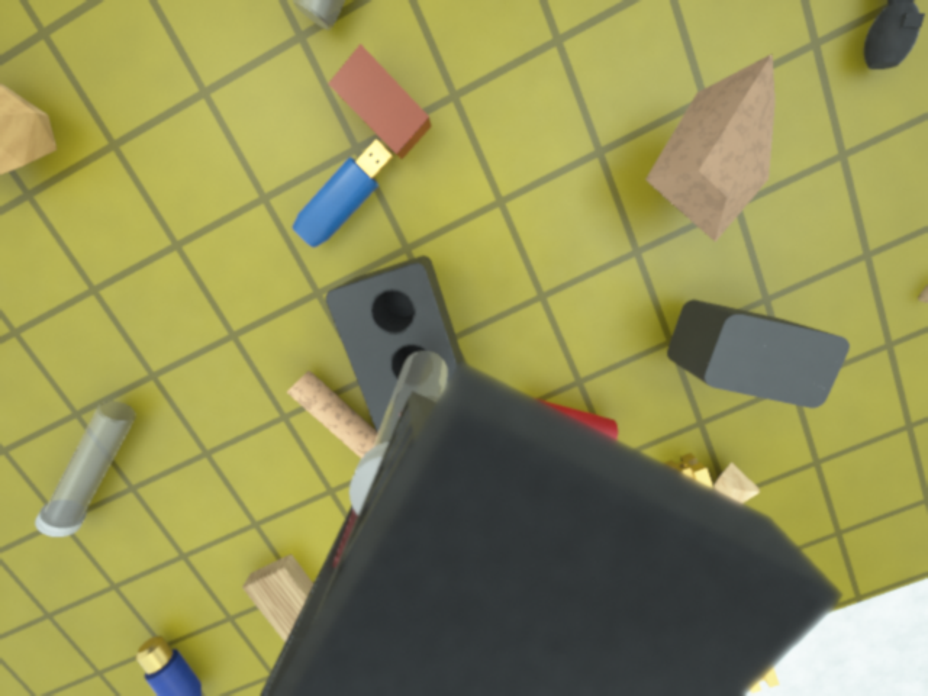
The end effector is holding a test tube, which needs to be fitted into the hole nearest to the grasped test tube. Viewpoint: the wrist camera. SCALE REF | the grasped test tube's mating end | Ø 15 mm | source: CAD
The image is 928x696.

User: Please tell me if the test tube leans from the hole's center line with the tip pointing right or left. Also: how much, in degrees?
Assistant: 0°
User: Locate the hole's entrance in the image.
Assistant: (411, 365)
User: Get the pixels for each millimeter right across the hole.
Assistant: 2.7
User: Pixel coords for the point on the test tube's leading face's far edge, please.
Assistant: (420, 388)
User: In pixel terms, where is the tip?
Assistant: (425, 370)
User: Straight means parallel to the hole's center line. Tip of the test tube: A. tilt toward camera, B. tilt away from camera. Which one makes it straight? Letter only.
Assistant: B
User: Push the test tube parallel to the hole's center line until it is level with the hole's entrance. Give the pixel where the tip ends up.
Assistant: (428, 358)
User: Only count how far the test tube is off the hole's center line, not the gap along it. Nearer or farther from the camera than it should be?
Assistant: nearer
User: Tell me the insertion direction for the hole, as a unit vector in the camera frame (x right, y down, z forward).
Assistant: [0.00, -0.27, 0.96]
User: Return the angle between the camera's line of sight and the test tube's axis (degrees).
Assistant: 21°
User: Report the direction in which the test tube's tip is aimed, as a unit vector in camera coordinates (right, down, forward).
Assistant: [0.02, -0.31, 0.95]
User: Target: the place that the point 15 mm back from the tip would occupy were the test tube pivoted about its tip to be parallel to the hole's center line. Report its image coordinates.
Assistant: (422, 385)
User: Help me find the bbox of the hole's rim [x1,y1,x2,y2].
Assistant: [390, 345, 432, 385]
